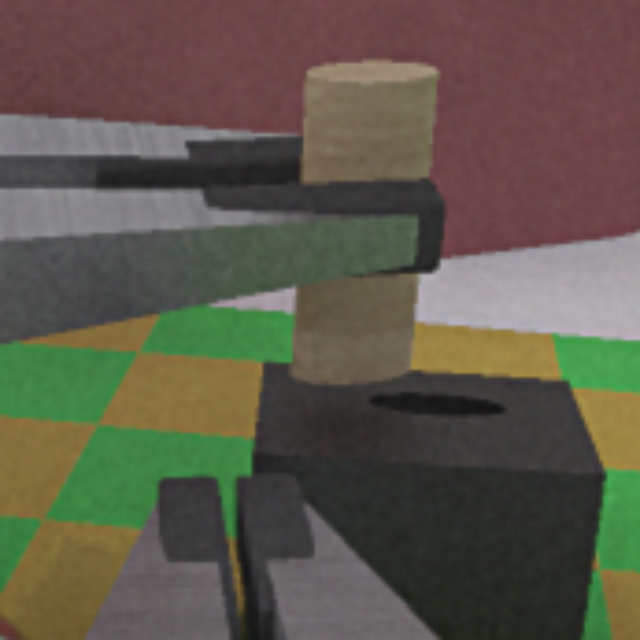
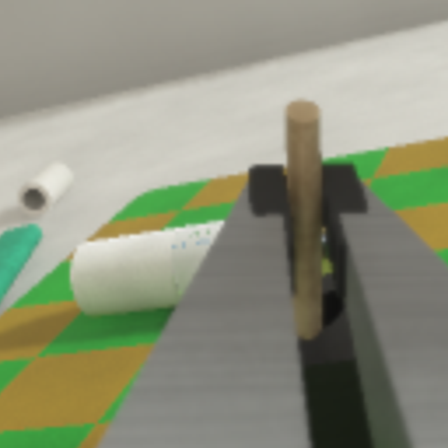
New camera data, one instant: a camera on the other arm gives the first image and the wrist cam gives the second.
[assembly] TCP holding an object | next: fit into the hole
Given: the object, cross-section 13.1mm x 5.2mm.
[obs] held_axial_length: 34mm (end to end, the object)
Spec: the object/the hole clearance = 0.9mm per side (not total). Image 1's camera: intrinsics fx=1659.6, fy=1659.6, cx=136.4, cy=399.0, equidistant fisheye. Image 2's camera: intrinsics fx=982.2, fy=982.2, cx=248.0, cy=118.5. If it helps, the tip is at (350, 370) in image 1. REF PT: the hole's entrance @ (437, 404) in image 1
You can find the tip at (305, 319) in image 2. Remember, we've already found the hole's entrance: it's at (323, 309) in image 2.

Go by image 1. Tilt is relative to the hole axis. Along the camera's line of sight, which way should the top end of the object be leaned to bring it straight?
Away from the camera
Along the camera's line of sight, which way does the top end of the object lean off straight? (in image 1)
Toward the camera
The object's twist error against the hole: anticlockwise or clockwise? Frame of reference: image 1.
The twist error is anticlockwise.
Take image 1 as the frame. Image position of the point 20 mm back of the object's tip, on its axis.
(363, 201)
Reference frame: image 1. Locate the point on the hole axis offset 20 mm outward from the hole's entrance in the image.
(452, 221)
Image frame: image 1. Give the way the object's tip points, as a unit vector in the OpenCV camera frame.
[0.00, 0.83, 0.55]
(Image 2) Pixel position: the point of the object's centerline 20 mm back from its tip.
(304, 199)
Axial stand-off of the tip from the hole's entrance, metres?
0.0030 m
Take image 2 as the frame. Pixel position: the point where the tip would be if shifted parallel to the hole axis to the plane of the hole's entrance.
(310, 336)
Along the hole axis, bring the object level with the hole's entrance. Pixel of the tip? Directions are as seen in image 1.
(349, 396)
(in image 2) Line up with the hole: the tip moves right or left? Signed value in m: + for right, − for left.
0.0033
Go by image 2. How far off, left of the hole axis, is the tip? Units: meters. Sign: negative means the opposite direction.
0.0033
